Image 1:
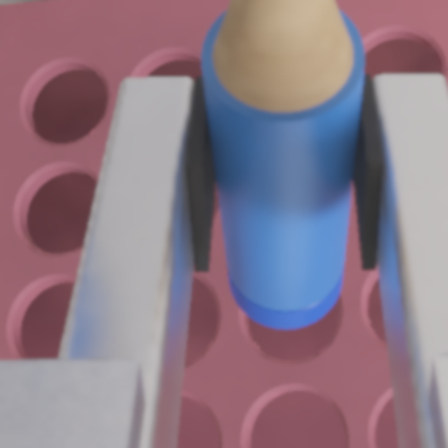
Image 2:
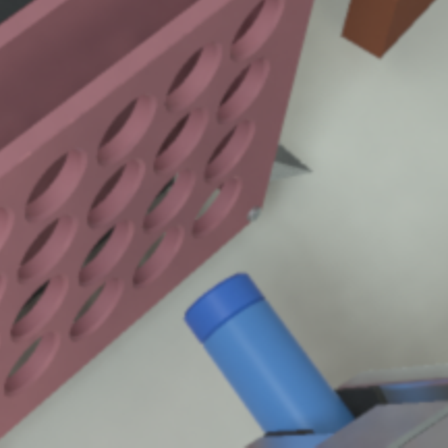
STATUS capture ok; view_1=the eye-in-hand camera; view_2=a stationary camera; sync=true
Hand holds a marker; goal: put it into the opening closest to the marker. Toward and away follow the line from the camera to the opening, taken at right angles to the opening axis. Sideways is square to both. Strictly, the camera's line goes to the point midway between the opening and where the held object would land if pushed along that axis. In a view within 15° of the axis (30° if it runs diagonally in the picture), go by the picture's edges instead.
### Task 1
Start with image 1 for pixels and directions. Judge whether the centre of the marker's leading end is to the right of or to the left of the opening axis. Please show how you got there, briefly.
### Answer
Leading end at (285, 277), opening at (290, 310)
Gap along the axis ≈ 35.9 mm
Pushed straight in, it lands at (314, 309)
Its miss has a component of 24.7 px right
Scale that way ≈ 4.92 px/mm
Offset = 24.7 / 4.92 = 5.0 mm
Answer: Right
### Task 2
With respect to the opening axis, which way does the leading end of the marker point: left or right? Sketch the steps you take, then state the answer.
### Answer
Leading end at (285, 277)
50 mm back along its center line: (283, 110)
If it were straight, that would be at (217, 203)
The difference has a component of 61.4 px right
At about 7.98 px/mm, that's 61.4 / 7.98 = 7.7 mm
Its back end leans asin(7.7 / 50) = 9° that way, so its leading end points left
Answer: Left
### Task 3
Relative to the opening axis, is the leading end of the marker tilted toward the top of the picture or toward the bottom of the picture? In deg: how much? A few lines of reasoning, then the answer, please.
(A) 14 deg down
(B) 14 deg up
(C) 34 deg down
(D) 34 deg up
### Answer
Leading end at (285, 277)
50 mm back along its center line: (283, 110)
If it were straight, that would be at (217, 203)
The difference has a component of 95.4 px toward the top of the picture
At about 7.76 px/mm, that's 95.4 / 7.76 = 12.3 mm
Its back end leans asin(12.3 / 50) = 14° that way, so its leading end points toward the bottom of the picture
Answer: A
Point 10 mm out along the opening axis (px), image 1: (281, 303)
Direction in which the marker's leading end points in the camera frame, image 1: [0.00, 0.55, 0.84]
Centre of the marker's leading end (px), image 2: (213, 293)
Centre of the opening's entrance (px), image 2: (116, 193)
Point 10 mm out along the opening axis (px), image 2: (146, 217)
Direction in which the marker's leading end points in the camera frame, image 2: [-0.54, -0.74, 0.39]
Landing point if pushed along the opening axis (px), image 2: (102, 204)
